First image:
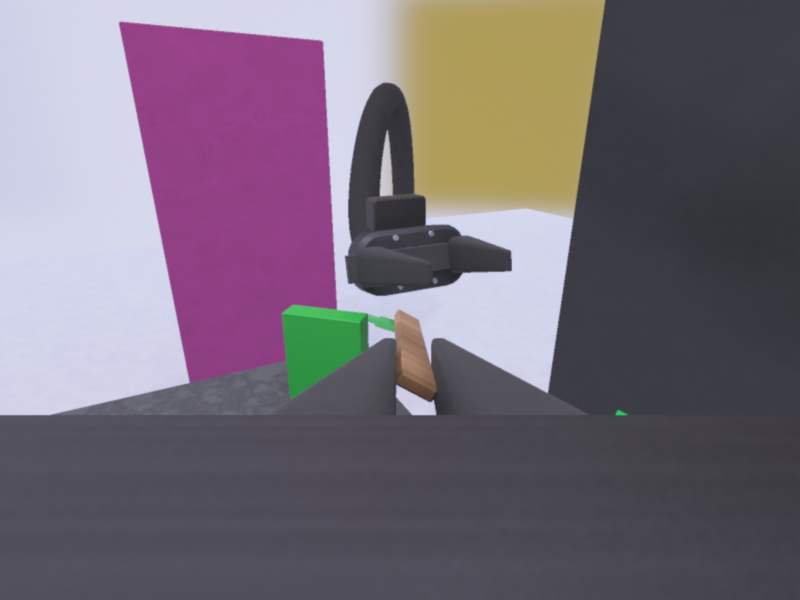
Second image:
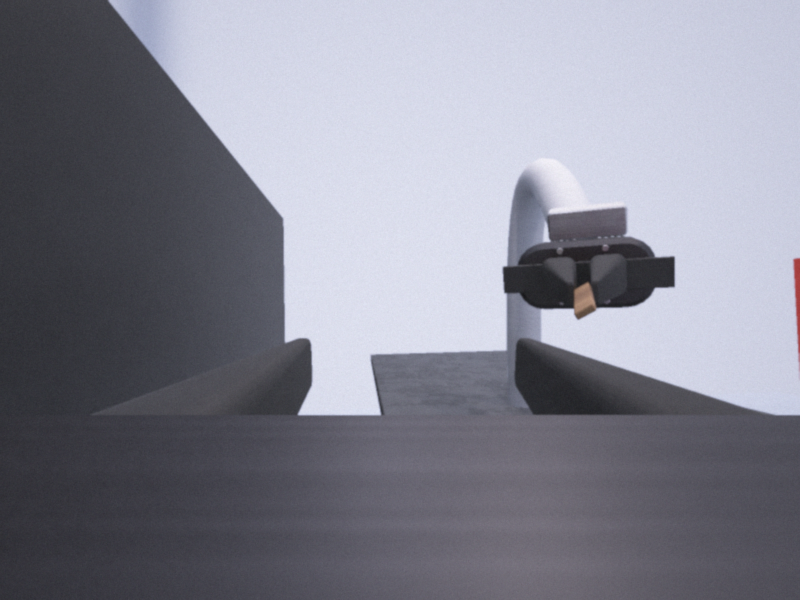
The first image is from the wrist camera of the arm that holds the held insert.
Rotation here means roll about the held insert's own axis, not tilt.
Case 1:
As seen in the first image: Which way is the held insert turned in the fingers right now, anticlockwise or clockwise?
Clockwise
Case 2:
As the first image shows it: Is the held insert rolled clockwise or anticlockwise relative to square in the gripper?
Clockwise
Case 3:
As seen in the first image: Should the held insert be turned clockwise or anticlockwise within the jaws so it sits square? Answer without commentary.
Anticlockwise
